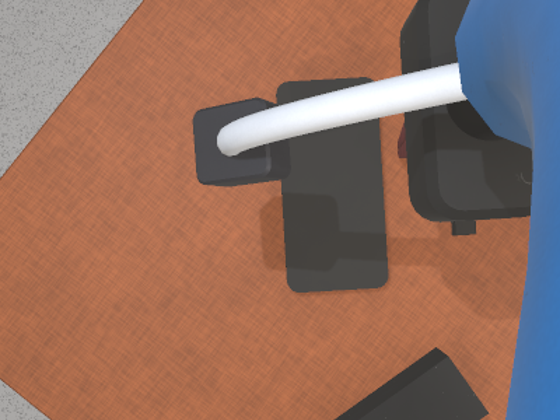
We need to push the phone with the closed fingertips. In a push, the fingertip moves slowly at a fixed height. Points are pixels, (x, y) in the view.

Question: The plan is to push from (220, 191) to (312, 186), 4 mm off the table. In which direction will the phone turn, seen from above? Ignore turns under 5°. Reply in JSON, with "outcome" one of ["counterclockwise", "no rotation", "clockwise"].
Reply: {"outcome": "no rotation"}
